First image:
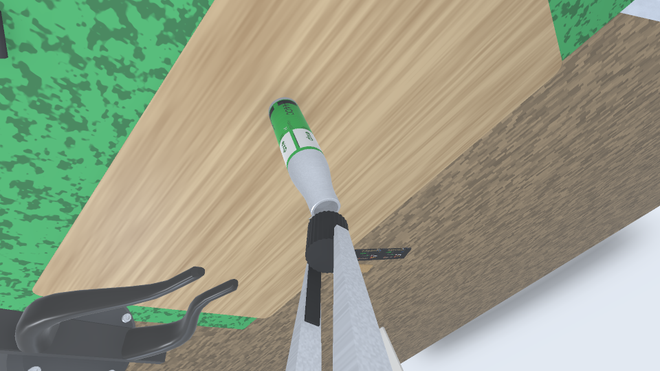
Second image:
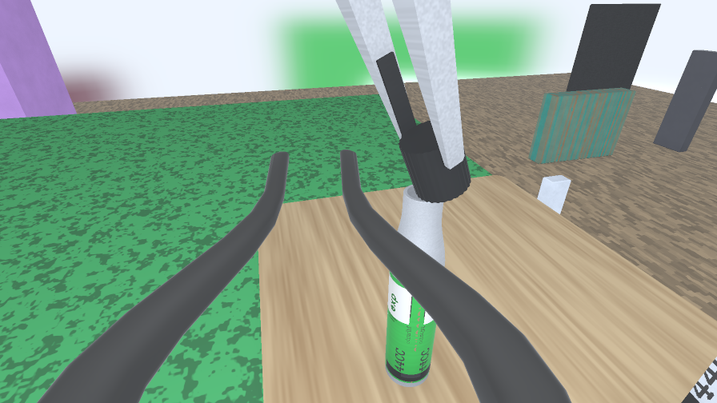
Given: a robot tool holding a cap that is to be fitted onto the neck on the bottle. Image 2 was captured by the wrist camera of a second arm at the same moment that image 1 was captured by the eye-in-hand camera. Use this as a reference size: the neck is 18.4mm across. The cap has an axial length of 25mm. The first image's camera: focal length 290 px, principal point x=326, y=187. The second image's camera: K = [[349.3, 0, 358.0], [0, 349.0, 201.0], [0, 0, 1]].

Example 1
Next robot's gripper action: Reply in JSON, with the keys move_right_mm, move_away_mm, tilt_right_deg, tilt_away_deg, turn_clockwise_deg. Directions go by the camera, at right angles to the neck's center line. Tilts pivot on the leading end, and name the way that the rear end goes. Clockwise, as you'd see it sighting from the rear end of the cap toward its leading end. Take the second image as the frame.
{"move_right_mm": -7.6, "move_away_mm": 3.3, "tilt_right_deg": 18, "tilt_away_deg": 13, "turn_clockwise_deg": 0}
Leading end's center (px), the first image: x=327, y=227
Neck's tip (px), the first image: x=326, y=209
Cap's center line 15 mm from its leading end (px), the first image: x=328, y=243
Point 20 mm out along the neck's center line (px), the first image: x=337, y=235
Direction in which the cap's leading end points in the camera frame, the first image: [0.00, -0.48, 0.87]
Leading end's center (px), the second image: x=442, y=184
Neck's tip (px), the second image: x=423, y=192
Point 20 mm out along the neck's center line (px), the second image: x=427, y=150
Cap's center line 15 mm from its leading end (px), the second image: x=434, y=156
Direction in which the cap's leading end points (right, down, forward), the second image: [0.36, 0.73, 0.58]
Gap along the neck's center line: 6.5 mm
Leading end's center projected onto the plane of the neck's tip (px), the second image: x=440, y=197
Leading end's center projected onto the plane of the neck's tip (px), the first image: x=324, y=219
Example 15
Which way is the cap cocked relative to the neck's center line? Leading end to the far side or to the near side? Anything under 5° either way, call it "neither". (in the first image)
Far side
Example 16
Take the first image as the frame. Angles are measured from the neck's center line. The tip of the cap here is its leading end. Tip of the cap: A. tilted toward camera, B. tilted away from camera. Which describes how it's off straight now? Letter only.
B
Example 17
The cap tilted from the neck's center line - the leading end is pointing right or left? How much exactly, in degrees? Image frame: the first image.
13.0° right
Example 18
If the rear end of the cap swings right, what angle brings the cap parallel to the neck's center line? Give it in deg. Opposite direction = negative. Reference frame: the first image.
13.0
